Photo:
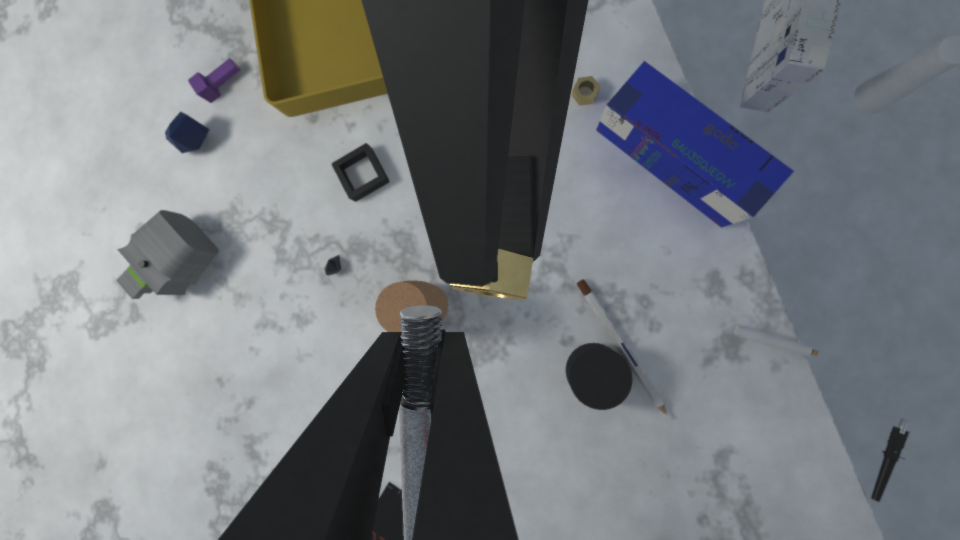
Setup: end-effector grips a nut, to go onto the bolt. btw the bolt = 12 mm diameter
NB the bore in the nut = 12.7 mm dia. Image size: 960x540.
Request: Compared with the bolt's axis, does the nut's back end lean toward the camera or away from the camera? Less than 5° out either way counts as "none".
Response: away
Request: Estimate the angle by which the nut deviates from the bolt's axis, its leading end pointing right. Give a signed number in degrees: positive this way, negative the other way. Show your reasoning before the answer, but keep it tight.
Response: Leading end at [487, 293]
10 mm back along its center line: [493, 256]
If it were straight, that would be at [487, 255]
The difference has a component of 7.0 px right
At about 3.87 px/mm, that's 7.0 / 3.87 = 1.8 mm
Its back end leans asin(1.8 / 10) = 10° that way, so its leading end points left
Answer: -10
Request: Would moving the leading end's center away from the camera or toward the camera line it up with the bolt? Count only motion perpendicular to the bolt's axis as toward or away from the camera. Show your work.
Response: Leading end at [487, 293], bolt at [420, 310]
Gap along the axis ≈ 6.8 mm
Pushed straight on, it lands at [487, 318]
Its miss has a component of 9.6 px toward the camera
Scale that way ≈ 1.08 px/mm
Offset = 9.6 / 1.08 = 8.9 mm
Answer: away
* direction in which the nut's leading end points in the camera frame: [-0.16, 0.98, -0.12]
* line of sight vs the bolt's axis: 74°
